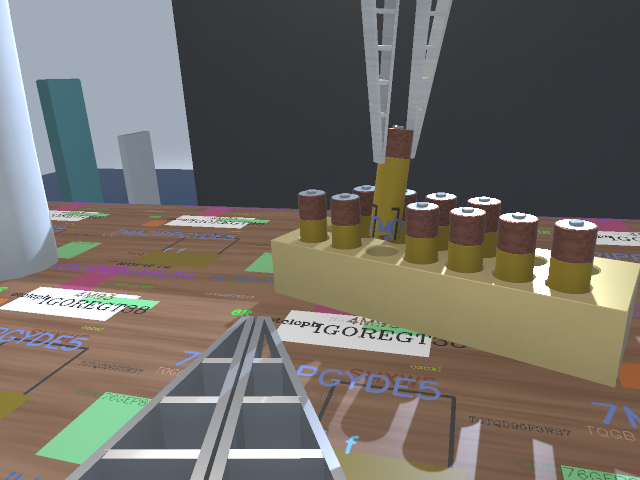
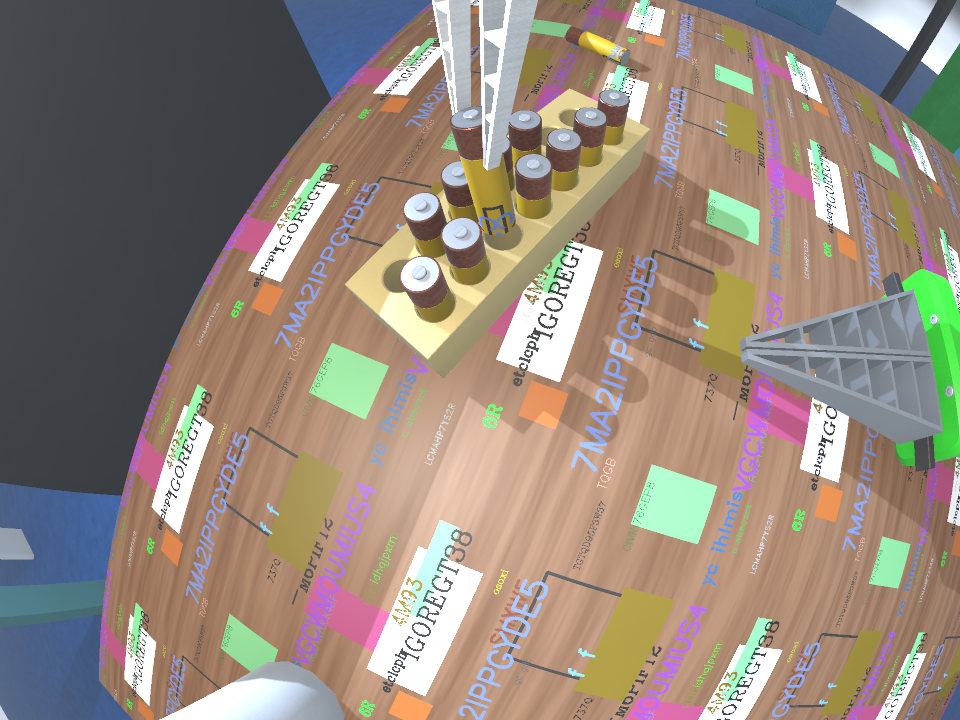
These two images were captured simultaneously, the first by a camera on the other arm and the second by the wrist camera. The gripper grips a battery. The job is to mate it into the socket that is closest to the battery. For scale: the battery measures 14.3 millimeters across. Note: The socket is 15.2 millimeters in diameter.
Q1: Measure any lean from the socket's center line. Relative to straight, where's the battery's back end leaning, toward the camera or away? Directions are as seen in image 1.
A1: It's leaning away from the camera.
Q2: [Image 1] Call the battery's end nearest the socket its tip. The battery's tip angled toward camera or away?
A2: toward
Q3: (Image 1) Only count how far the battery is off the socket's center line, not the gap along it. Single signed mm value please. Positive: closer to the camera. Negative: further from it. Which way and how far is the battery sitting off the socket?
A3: -1.9
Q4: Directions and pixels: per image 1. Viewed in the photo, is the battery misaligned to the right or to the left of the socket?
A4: Right
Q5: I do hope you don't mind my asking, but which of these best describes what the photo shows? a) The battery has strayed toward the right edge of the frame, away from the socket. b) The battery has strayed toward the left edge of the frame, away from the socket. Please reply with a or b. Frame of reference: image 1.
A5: a
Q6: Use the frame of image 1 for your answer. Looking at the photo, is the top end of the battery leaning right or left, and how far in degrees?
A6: Right, 7.2°
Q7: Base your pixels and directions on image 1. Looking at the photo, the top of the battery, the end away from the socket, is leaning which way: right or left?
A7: right
